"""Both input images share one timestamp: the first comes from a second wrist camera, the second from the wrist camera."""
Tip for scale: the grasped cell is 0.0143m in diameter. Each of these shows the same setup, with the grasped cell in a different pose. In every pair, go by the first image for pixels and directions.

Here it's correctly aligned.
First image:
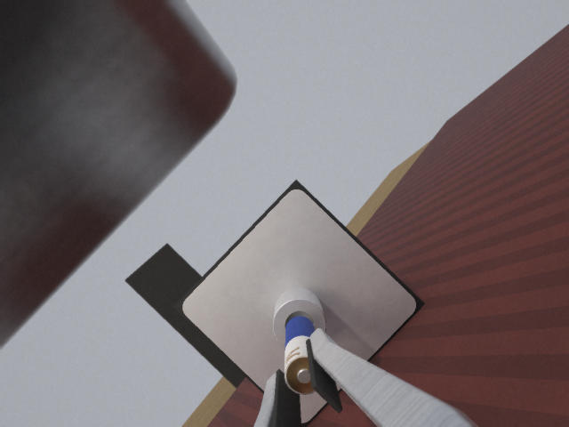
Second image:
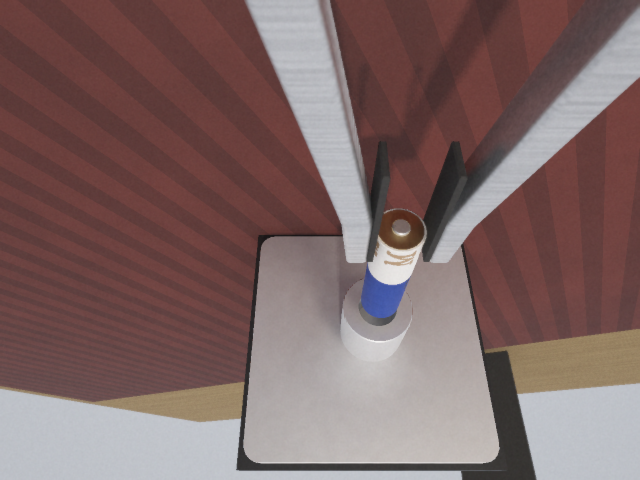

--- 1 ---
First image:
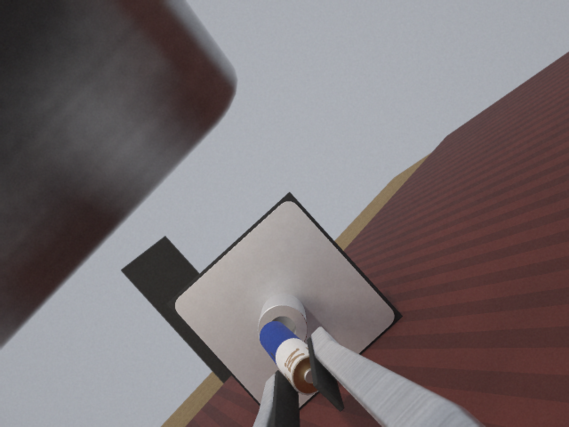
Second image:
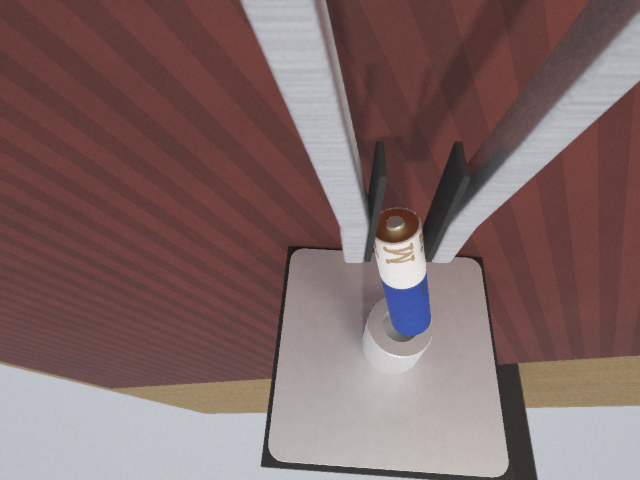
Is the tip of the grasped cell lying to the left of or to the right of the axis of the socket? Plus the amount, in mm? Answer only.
4 mm left

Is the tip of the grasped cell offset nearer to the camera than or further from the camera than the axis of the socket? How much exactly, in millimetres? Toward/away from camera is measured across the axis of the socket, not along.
4 mm nearer
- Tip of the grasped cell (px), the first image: (273, 335)
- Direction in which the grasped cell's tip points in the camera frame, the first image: [-0.30, 0.04, 0.95]

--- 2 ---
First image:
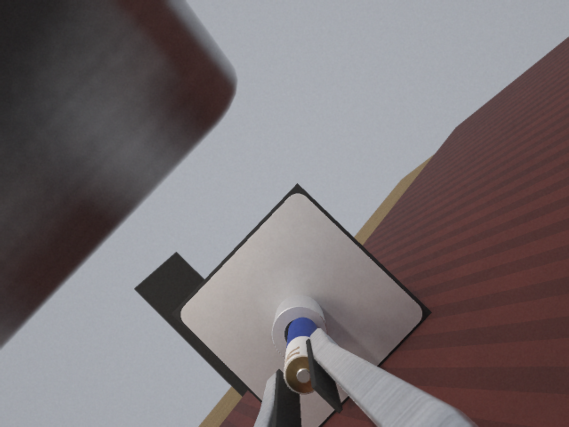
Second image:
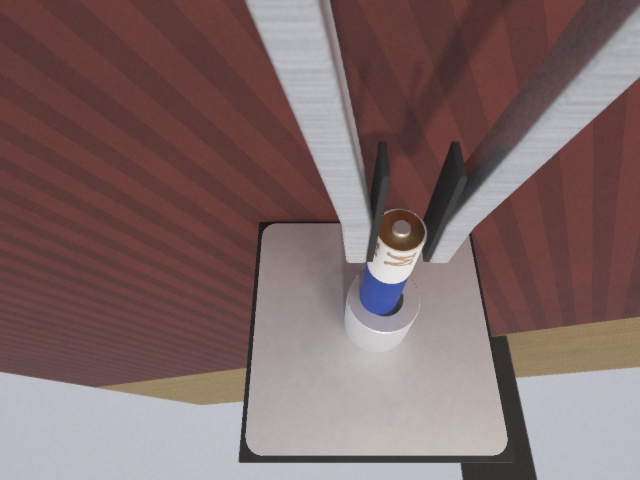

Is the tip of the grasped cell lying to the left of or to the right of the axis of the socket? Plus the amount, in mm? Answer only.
2 mm right

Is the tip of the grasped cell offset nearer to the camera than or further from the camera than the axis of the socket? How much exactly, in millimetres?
1 mm nearer
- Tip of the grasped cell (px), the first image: (302, 331)
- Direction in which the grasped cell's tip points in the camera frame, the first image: [0.03, 0.02, 1.00]

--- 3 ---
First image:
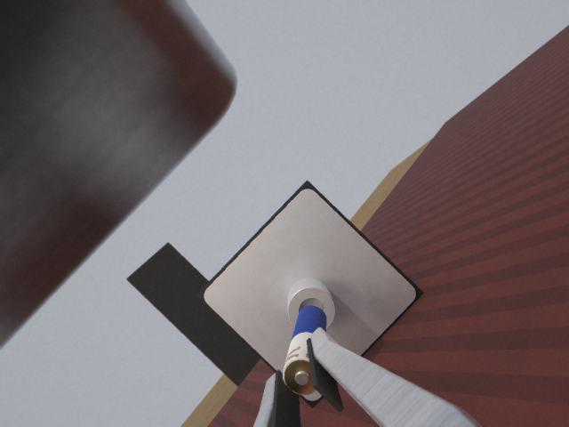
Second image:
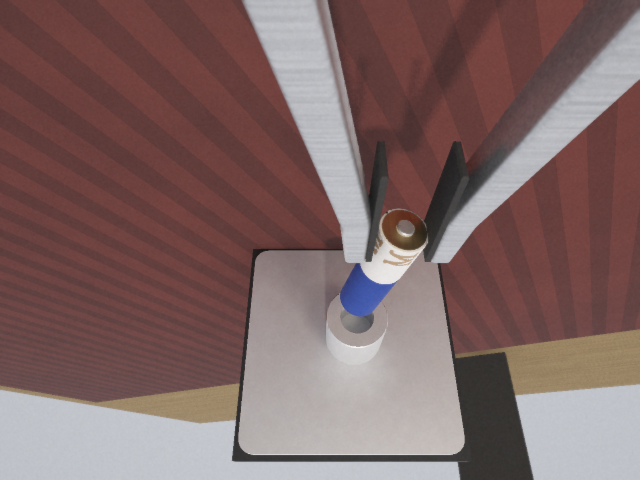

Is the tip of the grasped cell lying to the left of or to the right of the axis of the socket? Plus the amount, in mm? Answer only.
2 mm left

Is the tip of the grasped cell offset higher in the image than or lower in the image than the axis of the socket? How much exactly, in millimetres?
4 mm higher
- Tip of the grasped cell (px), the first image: (312, 319)
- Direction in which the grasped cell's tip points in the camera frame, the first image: [0.13, -0.13, 0.98]

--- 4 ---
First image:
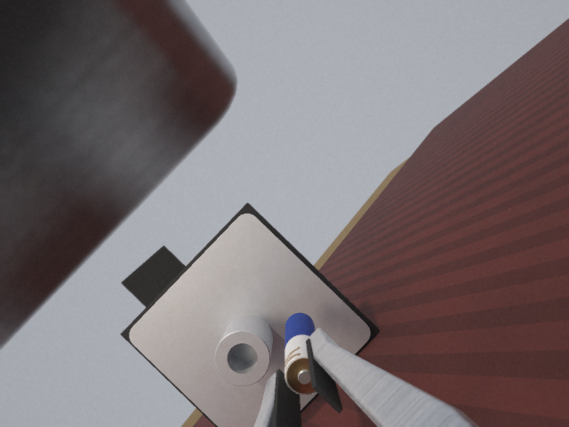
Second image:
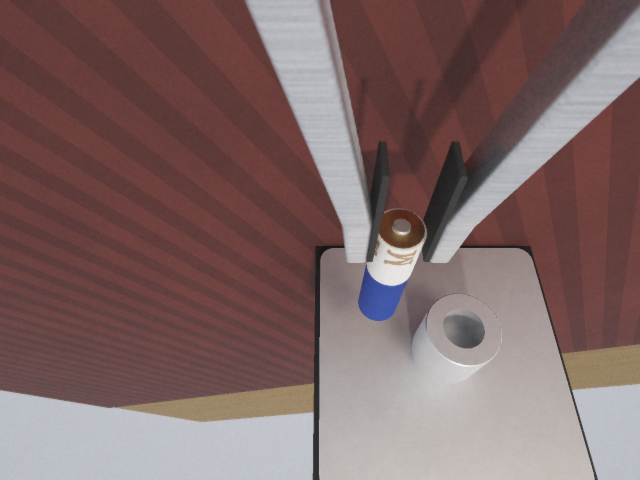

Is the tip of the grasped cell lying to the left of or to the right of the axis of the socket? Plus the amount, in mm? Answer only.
26 mm right

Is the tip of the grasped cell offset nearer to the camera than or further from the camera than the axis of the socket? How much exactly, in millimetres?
19 mm nearer
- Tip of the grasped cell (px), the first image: (299, 326)
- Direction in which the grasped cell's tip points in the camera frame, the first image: [0.00, -0.04, 1.00]
